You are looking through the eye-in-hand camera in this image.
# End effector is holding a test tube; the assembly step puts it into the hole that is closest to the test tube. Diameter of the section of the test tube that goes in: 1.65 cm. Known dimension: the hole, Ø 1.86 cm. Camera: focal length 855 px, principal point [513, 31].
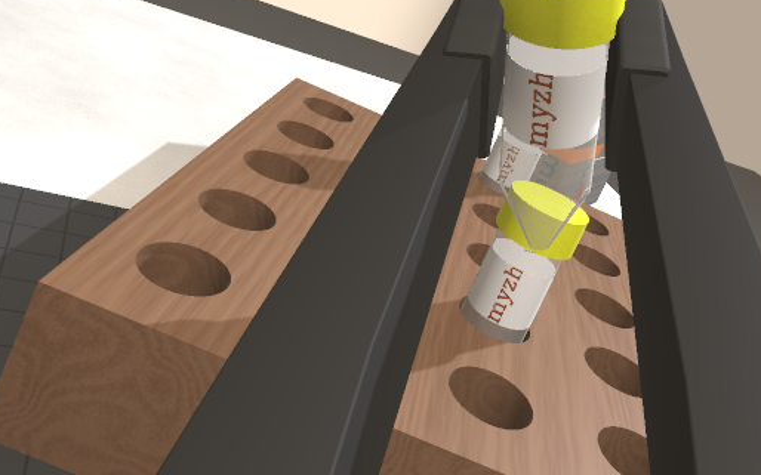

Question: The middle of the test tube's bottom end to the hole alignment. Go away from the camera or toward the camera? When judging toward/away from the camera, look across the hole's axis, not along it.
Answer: Away
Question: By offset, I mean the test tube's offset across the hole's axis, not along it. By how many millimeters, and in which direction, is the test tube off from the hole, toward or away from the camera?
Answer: 8 mm toward the camera
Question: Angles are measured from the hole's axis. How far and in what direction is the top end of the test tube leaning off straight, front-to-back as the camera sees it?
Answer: 25° toward the camera
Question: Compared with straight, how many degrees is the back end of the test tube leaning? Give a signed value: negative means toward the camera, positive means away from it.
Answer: -25°
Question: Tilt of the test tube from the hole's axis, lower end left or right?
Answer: Right
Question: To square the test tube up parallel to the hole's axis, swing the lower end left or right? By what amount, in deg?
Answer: Left, 15°
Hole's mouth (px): [491, 396]
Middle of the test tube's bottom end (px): [539, 242]
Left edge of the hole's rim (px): [450, 374]
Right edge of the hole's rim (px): [532, 419]
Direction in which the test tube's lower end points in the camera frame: [-0.06, 0.87, 0.48]
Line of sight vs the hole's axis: 61°
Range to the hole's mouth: 18.7 cm
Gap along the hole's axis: 36 mm
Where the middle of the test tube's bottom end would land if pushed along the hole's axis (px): [461, 404]
